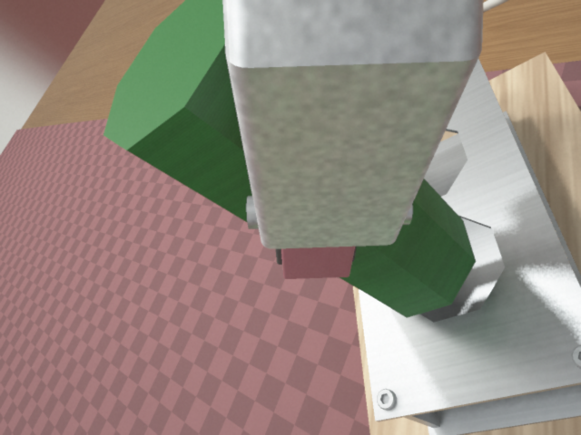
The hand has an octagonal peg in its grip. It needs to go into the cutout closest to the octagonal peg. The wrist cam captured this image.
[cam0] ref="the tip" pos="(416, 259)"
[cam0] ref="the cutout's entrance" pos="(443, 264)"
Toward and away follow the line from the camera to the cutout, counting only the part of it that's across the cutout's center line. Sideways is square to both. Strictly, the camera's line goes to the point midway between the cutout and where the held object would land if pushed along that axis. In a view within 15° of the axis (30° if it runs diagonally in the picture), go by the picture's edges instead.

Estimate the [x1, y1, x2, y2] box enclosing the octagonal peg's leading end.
[368, 209, 473, 315]

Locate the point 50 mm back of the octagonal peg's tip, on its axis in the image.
(332, 192)

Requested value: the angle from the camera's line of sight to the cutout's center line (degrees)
32 degrees

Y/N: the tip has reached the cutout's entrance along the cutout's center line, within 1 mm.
no

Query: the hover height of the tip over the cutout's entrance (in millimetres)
10.9 mm

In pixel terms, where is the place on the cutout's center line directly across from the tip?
(430, 252)

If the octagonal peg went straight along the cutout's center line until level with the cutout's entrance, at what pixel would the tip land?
(430, 271)

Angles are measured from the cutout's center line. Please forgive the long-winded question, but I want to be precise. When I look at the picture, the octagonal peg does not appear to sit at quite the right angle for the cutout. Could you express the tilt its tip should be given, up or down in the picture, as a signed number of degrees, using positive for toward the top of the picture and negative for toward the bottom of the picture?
-2°

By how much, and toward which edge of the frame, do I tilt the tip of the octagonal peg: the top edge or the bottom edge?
2° toward the bottom edge

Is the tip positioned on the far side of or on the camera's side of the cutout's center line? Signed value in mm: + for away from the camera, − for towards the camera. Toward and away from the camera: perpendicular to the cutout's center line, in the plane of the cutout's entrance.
1.7

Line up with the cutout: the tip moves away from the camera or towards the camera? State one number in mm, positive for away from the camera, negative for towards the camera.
-1.7
